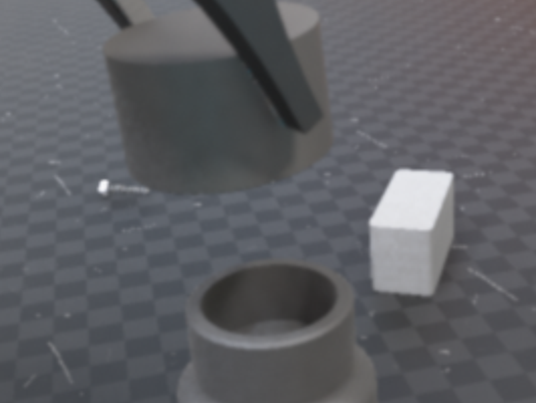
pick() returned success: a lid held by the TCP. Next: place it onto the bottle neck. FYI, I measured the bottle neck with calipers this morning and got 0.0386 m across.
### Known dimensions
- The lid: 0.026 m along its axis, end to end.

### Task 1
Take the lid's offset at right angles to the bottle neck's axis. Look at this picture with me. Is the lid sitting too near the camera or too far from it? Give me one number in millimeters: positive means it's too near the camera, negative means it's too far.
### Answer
+3.6 mm
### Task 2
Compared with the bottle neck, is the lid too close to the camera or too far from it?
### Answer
Too close
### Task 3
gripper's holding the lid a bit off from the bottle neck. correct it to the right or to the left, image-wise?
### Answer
to the right
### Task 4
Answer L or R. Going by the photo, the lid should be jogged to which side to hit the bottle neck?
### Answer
R
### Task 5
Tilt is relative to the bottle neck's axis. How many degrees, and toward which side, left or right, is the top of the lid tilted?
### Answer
3 degrees, left
